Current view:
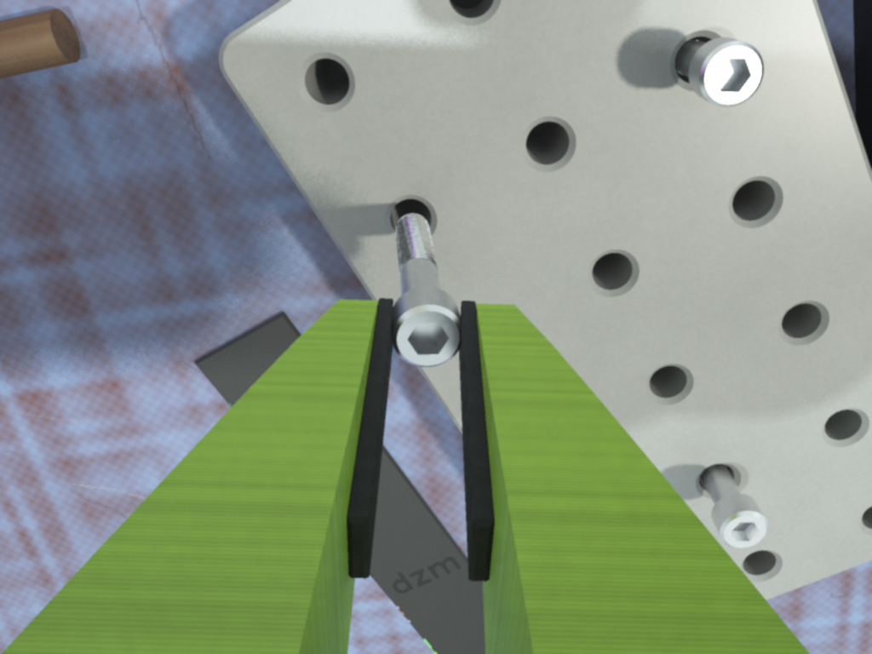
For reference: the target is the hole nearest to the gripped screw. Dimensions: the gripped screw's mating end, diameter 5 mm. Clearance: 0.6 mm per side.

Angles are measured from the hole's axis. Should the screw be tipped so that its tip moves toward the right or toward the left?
Its tip should move toward the right.
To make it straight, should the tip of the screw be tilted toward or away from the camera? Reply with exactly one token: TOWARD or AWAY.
AWAY
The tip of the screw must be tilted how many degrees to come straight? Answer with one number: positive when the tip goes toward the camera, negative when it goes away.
-2°
